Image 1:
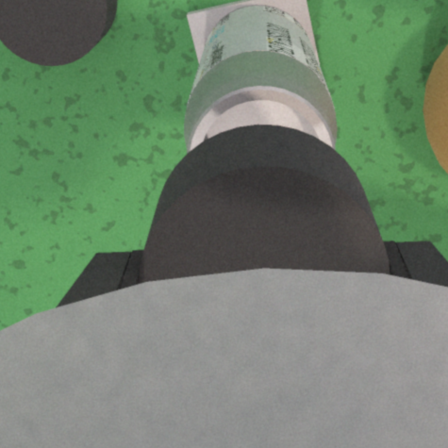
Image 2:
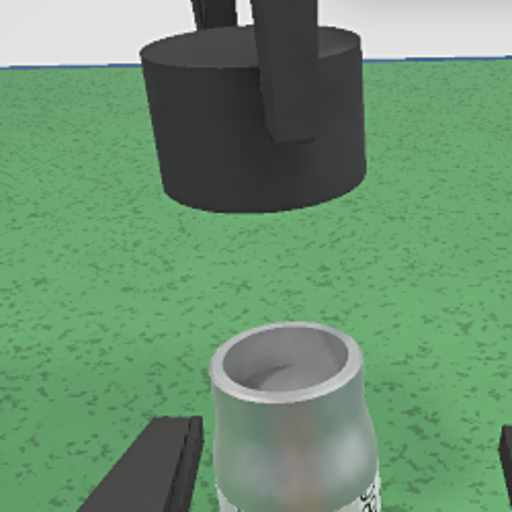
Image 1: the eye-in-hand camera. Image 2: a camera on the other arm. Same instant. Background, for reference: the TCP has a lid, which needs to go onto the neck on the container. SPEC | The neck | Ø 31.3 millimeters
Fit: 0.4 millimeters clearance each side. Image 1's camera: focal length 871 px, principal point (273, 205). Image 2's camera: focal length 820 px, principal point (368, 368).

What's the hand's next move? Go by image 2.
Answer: It's lined up and straight, so slide it straight on.
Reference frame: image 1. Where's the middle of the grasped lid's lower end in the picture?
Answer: (263, 227)
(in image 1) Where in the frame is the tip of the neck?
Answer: (261, 160)
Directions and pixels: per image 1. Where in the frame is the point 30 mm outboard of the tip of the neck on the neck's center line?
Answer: (263, 210)
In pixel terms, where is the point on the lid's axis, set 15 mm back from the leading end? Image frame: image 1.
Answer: (264, 264)
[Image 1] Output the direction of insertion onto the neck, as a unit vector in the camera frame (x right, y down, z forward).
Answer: [-0.02, -0.35, 0.94]
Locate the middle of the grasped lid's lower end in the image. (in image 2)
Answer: (265, 177)
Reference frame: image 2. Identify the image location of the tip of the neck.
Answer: (285, 357)
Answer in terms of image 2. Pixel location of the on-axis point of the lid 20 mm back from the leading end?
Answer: (253, 60)
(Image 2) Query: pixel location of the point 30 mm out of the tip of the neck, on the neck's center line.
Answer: (271, 218)
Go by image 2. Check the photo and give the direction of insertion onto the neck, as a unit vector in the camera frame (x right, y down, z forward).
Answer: [0.04, 0.85, 0.53]
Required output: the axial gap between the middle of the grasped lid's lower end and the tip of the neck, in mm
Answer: 38 mm
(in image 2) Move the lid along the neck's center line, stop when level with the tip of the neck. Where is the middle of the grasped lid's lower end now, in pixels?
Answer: (284, 357)
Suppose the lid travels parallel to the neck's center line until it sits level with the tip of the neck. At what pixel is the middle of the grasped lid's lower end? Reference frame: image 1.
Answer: (261, 161)
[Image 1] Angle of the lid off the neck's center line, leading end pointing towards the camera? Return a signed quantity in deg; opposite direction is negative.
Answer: 0
